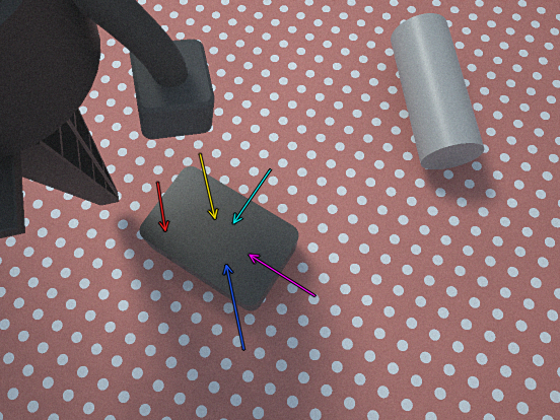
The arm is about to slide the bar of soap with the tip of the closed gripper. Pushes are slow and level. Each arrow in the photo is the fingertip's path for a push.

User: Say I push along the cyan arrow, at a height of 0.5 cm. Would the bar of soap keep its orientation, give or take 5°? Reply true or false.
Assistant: true
